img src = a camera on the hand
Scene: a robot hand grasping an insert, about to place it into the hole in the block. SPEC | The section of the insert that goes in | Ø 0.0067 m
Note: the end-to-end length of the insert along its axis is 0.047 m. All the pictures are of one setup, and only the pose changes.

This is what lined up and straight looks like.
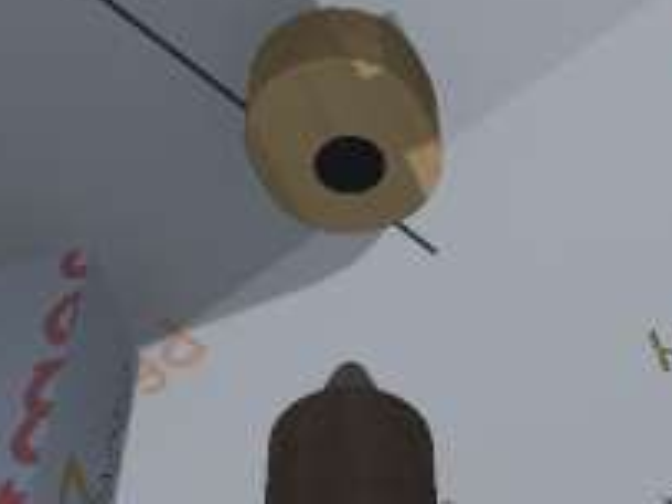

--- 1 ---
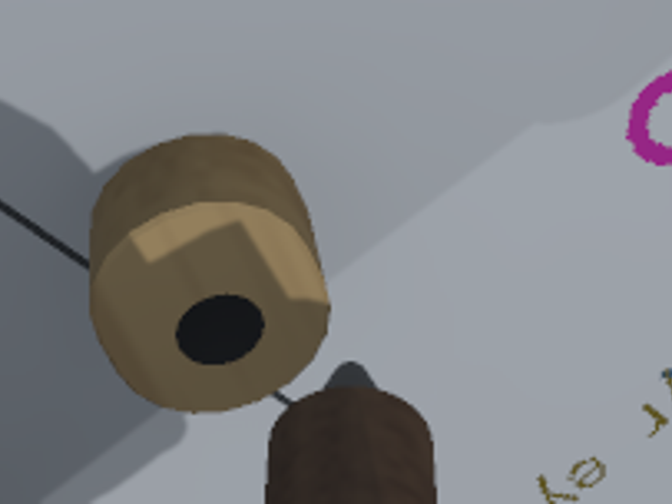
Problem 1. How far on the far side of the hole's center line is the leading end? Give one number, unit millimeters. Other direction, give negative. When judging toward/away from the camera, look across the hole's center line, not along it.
4.4
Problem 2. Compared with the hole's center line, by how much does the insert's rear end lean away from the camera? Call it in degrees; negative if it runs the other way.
1
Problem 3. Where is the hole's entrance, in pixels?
(220, 330)
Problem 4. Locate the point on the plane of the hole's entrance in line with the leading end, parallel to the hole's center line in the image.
(342, 339)

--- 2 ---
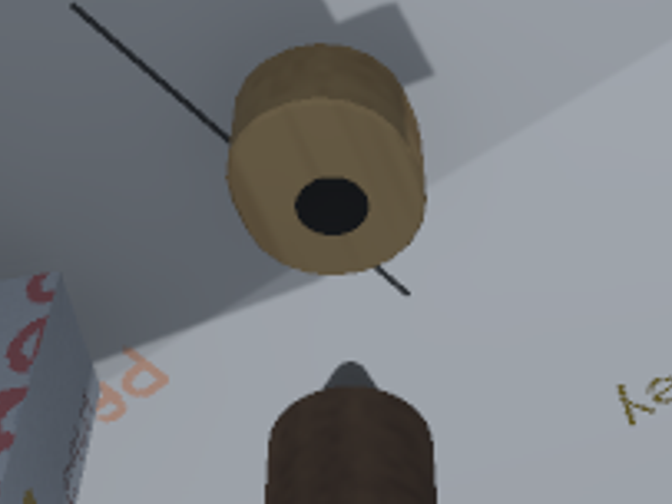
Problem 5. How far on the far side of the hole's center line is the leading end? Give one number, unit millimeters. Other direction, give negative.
-2.3
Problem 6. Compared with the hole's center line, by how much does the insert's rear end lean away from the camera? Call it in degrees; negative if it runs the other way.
0
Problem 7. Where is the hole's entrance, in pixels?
(332, 206)
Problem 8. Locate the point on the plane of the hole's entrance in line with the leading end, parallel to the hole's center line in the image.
(349, 188)

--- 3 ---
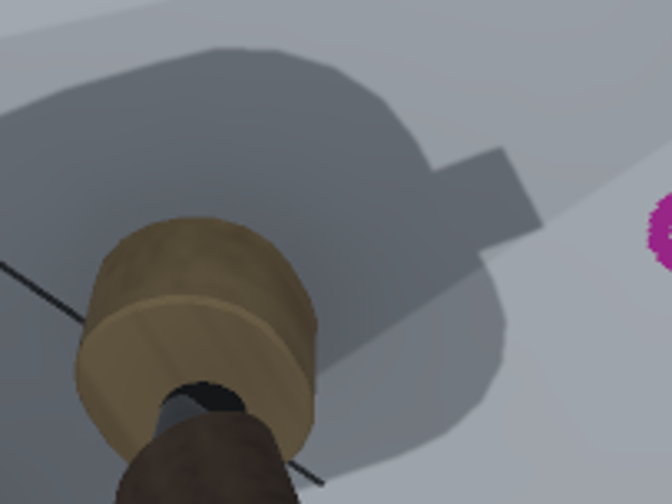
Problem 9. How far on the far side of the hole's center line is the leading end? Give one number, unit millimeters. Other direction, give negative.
-3.7
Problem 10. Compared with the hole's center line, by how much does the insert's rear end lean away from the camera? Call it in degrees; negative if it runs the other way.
-4
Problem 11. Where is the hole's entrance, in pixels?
(203, 414)
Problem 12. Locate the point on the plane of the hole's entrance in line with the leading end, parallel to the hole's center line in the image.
(179, 380)

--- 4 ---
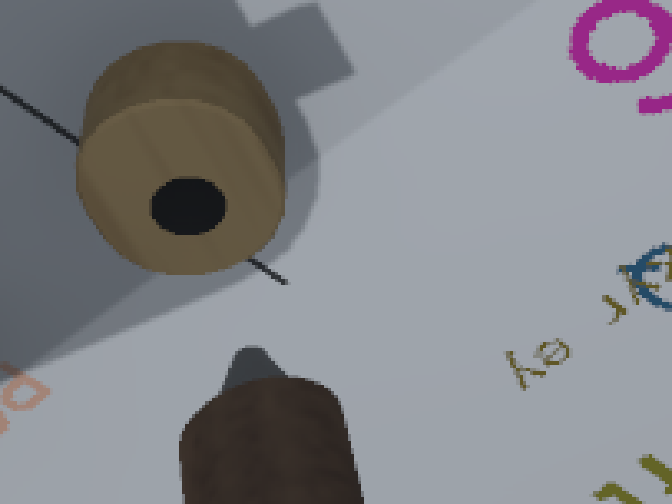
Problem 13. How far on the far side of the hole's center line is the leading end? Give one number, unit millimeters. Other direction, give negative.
-3.5
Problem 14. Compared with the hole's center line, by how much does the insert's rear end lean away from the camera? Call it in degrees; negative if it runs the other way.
3
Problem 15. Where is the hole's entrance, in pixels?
(188, 206)
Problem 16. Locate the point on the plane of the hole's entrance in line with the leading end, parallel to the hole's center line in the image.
(249, 179)
